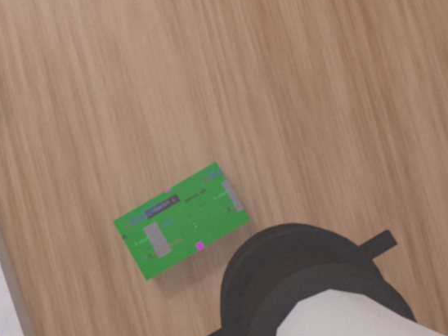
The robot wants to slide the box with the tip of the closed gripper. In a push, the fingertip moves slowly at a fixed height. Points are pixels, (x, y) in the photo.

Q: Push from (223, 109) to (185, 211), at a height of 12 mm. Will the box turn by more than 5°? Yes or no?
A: Yes
